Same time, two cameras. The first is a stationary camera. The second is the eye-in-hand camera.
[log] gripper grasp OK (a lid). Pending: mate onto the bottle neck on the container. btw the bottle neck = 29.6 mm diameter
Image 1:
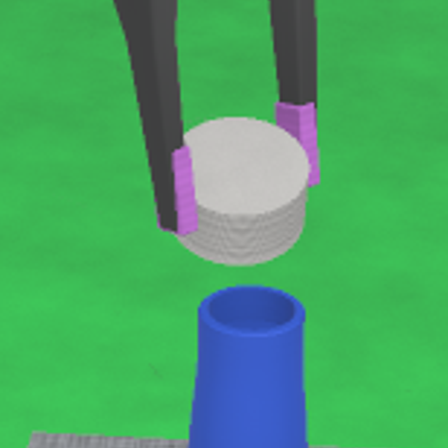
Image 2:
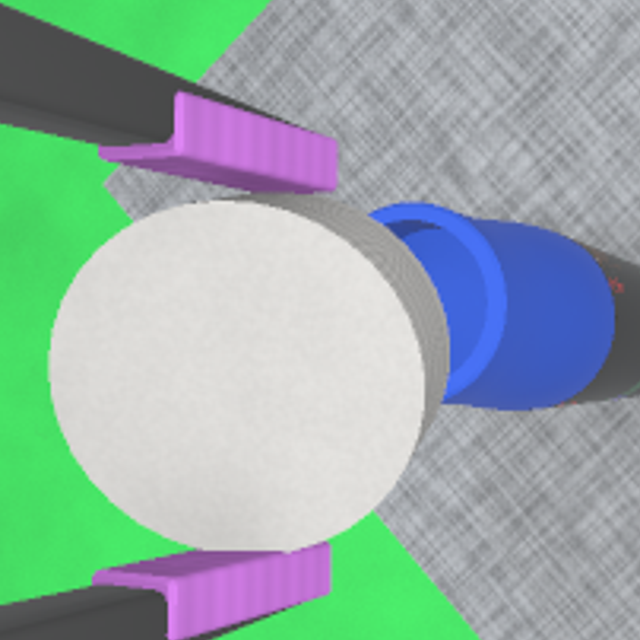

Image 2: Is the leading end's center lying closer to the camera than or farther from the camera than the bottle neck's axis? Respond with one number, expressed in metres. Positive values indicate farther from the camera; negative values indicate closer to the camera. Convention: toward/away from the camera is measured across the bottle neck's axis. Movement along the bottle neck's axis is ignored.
-0.0006
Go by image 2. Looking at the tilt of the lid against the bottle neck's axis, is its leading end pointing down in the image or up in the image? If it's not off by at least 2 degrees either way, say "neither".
Up
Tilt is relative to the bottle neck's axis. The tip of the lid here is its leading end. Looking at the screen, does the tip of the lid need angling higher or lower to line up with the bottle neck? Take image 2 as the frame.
Lower
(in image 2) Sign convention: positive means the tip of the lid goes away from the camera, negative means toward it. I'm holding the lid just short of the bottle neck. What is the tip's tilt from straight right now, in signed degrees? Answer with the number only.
16
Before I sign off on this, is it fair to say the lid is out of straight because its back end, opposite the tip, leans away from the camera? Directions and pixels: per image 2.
No
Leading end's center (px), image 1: [236, 216]
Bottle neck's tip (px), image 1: [251, 309]
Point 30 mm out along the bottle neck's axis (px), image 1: [254, 208]
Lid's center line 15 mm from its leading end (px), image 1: [238, 174]
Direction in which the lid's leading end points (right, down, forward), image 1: [-0.05, 0.58, 0.81]
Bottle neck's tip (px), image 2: [407, 304]
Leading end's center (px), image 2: [293, 348]
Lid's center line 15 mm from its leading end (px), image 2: [250, 377]
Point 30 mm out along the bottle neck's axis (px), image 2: [291, 289]
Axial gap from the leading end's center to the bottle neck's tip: 0.0299 m
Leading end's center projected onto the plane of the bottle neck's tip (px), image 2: [408, 351]
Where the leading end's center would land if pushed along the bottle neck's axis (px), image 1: [234, 317]
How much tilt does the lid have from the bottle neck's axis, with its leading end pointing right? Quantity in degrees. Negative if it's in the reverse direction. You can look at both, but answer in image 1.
-2
